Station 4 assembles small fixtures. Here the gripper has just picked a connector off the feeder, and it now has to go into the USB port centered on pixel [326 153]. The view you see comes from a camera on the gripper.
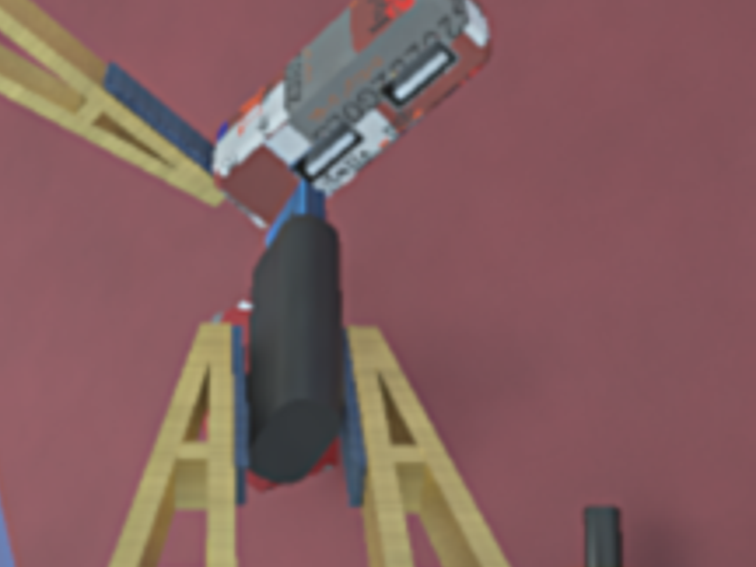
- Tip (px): x=296, y=213
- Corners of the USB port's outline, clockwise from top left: x=289, y=167, x=343, y=119, x=365, y=138, x=310, y=185
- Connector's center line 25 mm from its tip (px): x=294, y=307
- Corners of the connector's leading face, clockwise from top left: x=301, y=179, x=326, y=190, x=290, y=246, x=266, y=235
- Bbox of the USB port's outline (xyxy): [289, 119, 365, 185]
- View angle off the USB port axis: 29.9°
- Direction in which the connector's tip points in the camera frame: [0.06, -0.61, 0.79]
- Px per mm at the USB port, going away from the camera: 5.4
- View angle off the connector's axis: 32.5°
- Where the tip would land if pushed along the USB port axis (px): x=296, y=178
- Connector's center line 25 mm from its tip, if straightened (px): x=294, y=307
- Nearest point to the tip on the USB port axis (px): x=327, y=187
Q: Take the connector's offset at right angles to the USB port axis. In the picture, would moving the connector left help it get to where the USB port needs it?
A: No
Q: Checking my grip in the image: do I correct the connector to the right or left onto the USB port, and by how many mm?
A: Right, 4.9 mm
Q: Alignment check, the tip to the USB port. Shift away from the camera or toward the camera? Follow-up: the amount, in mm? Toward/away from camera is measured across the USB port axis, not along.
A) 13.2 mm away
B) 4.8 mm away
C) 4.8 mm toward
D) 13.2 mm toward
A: C
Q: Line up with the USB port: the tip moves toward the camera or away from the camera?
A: Toward
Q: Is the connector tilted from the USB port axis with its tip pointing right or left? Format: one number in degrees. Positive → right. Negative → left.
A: -0.1
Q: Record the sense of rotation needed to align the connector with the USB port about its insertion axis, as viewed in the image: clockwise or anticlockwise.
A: clockwise
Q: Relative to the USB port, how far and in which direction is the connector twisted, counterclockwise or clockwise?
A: It's twisted 16.9° counterclockwise.
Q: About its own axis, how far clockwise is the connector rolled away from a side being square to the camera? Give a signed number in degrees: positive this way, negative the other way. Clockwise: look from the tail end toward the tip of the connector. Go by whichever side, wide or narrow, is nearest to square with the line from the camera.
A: 27.3
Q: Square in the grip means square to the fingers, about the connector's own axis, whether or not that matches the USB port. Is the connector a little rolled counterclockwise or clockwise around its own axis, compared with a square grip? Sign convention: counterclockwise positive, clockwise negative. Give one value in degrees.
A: -24.6
